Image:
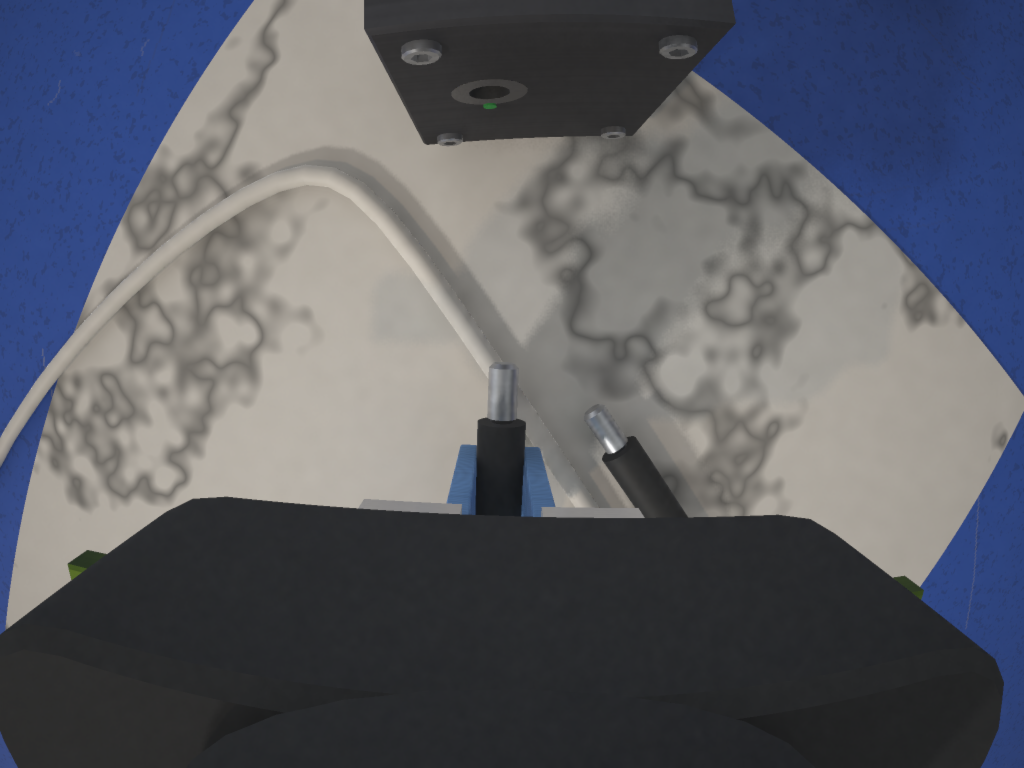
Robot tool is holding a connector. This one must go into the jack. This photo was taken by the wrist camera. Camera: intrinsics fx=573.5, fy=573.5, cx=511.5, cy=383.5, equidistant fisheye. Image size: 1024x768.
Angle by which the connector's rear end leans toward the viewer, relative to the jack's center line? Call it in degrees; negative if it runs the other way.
0
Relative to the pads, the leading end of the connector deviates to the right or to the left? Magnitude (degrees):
0 deg
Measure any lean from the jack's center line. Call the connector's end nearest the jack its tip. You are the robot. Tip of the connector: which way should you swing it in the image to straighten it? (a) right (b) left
b
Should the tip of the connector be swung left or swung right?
It should be swung left.
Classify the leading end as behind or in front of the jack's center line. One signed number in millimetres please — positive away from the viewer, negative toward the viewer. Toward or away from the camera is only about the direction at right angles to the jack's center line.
22.9
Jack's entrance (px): (489, 92)
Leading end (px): (504, 363)
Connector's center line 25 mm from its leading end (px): (499, 493)
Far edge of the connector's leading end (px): (504, 361)
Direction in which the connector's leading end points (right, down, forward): [0.04, -0.99, -0.15]
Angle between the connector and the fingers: 90 deg
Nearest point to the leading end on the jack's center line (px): (507, 383)
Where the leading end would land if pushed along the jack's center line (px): (489, 133)
